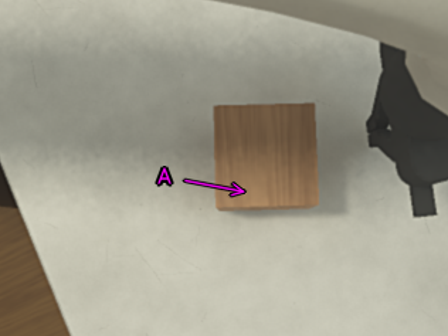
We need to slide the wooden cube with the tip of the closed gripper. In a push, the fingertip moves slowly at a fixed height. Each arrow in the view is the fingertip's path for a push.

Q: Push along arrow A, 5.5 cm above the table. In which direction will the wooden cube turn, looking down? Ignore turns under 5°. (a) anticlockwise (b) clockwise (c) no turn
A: a
